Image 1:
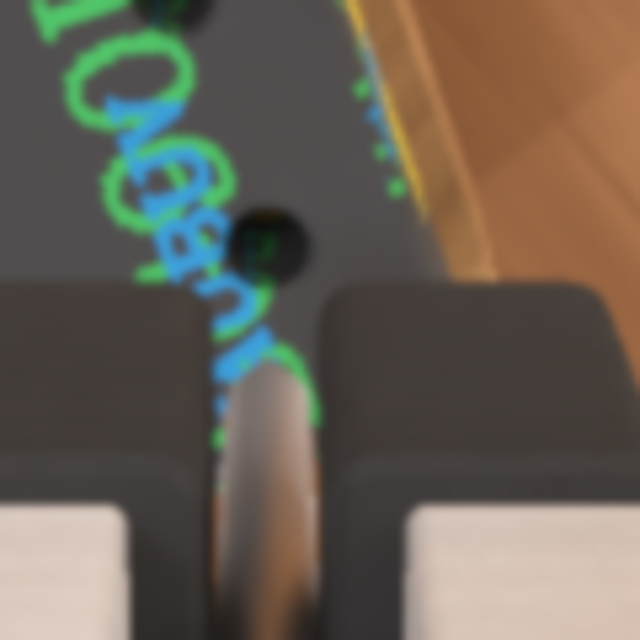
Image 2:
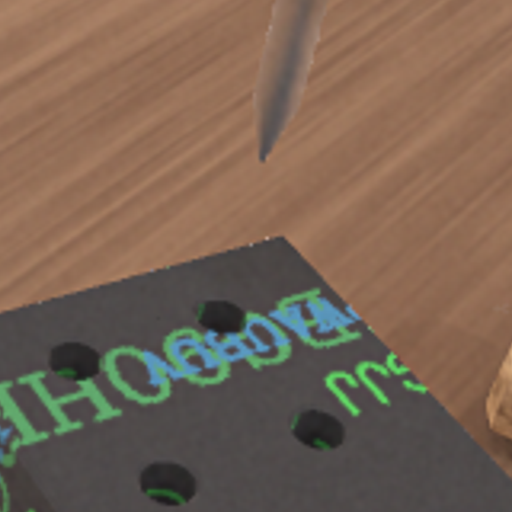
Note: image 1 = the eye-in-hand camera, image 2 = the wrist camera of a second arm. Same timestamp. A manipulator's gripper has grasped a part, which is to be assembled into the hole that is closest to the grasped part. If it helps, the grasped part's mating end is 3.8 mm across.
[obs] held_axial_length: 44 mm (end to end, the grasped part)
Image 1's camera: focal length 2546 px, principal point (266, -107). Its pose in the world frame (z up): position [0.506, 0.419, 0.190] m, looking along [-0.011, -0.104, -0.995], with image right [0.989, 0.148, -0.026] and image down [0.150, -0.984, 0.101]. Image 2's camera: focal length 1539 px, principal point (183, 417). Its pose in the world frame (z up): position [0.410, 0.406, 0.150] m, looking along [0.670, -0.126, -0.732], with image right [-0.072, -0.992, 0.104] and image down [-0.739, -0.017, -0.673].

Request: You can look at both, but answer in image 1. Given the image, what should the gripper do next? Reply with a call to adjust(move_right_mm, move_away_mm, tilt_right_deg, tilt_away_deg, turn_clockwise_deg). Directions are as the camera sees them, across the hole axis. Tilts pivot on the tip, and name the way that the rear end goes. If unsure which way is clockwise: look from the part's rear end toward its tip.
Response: adjust(0.0, 0.0, 0, 0, 0)
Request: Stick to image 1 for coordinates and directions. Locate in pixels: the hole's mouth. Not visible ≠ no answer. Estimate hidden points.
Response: (266, 250)
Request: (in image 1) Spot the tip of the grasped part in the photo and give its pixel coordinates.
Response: (267, 362)
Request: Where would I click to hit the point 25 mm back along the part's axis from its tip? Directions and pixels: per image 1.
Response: (266, 599)
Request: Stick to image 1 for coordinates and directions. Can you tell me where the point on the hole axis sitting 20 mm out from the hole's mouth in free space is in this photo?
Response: (266, 386)
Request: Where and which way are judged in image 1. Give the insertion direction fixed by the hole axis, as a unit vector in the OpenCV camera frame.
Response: [0.00, -0.17, 0.98]
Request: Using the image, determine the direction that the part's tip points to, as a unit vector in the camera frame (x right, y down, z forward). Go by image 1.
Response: [0.00, -0.17, 0.98]
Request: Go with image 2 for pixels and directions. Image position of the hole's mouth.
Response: (222, 314)
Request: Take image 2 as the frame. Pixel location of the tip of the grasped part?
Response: (261, 159)
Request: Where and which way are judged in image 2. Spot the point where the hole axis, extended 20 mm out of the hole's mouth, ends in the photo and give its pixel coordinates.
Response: (269, 126)
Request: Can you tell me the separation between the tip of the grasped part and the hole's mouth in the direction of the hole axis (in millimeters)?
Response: 16.8 mm
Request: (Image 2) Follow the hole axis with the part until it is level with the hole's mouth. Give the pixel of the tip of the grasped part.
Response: (222, 314)
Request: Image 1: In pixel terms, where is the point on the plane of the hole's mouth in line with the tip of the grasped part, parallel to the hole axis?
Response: (267, 250)
